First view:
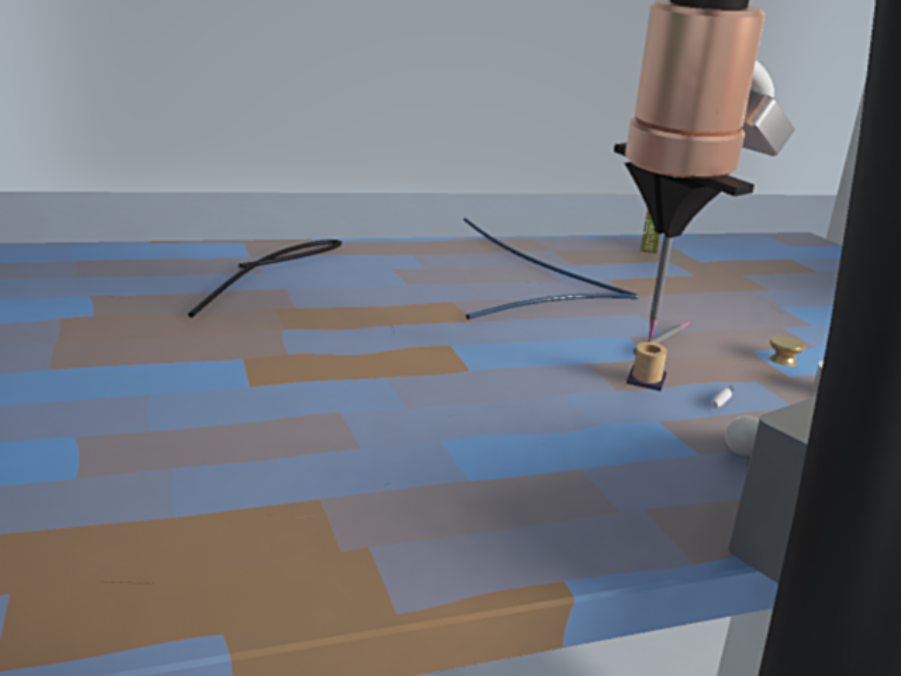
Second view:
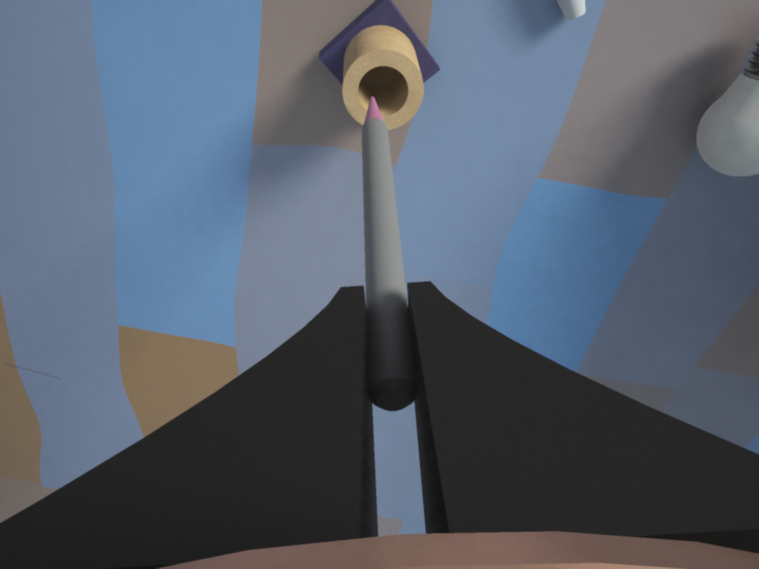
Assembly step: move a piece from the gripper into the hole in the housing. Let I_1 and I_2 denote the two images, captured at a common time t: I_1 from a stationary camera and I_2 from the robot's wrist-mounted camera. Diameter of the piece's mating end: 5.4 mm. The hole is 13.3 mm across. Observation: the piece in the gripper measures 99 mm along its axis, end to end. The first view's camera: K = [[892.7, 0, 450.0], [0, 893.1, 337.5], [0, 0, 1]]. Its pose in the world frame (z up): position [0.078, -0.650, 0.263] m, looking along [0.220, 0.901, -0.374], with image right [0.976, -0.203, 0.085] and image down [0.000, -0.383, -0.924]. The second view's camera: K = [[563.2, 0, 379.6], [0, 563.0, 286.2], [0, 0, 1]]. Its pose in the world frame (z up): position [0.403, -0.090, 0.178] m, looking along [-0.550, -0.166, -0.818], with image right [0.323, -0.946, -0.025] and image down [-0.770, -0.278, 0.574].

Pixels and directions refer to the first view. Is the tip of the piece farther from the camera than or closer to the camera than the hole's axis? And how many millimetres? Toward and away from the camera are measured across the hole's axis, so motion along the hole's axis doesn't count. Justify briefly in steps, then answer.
The first view: tip at [649, 341], hole at [651, 348]
The second view: tip at [372, 98], hole at [383, 91]
Let g be the gap along the axis, d the offset away from the first view's camera, and s the offset to the right in the first view
s ≈ -2.2 mm
In the first view it looks 4.7 mm out along the axis: 0.9 g + 0.44 d = 4.7
In the second view it looks 1.4 mm out along the axis: 0.35 g - 0.74 d - 0.58 s = 1.4
Solving: g = 4.3 mm, d = 1.9 mm
=> 1.9 mm farther

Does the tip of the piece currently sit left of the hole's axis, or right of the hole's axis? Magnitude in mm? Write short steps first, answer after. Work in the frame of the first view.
Tip at [649, 341], hole at [651, 348]
Gap along the axis ≈ 4.3 mm
Pushed straight in, it lands at [648, 347]
Its miss has a component of 3.2 px left
Scale that way ≈ 1.41 px/mm
Offset = 3.2 / 1.41 = 2.3 mm
=> 2.3 mm left

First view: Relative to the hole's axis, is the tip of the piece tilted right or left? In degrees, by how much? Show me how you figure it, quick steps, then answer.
Tip at [649, 341]
50 mm back along its center line: [660, 278]
If it were straight, that would be at [660, 278]
The difference has a component of 0.2 px right
At about 1.47 px/mm, that's 0.2 / 1.47 = 0.1 mm
Its back end leans asin(0.1 / 50) = 0° that way
=> 0°
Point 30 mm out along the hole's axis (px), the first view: [658, 311]
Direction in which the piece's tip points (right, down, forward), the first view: [-0.05, 0.89, 0.46]
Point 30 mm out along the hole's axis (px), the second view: [388, 140]
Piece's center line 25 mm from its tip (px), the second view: [375, 140]
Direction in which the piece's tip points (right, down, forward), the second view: [-0.04, -0.63, 0.77]
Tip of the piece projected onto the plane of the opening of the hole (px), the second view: [372, 92]
